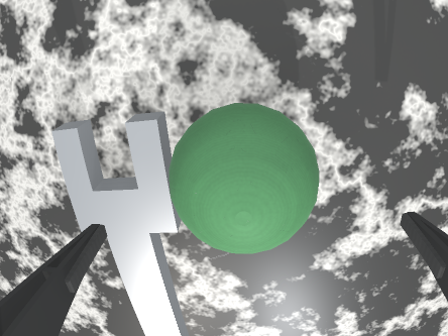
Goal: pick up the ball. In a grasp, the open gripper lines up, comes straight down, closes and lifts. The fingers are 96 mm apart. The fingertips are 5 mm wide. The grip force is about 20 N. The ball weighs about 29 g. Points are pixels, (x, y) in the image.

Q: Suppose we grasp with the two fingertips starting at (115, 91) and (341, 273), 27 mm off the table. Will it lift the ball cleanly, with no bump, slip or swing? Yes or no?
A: Yes
